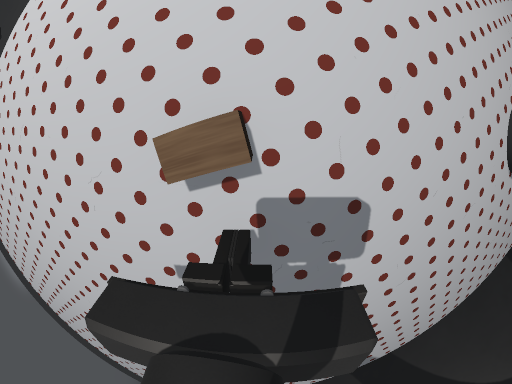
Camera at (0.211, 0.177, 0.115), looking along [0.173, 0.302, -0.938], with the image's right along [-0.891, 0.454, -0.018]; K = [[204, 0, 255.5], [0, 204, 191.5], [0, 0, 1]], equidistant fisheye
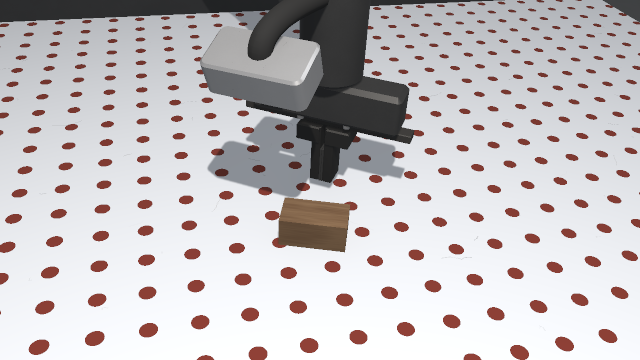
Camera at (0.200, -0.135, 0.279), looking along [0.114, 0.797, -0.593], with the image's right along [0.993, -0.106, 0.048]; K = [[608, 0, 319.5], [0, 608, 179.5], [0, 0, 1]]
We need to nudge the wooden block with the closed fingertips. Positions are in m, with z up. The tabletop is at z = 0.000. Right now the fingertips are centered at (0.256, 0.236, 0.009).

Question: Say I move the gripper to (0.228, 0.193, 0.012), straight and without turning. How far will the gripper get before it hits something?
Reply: About 0.041 m

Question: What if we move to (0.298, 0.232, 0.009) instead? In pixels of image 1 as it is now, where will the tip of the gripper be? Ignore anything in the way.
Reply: (182, 258)

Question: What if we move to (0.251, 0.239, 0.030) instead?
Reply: (244, 265)
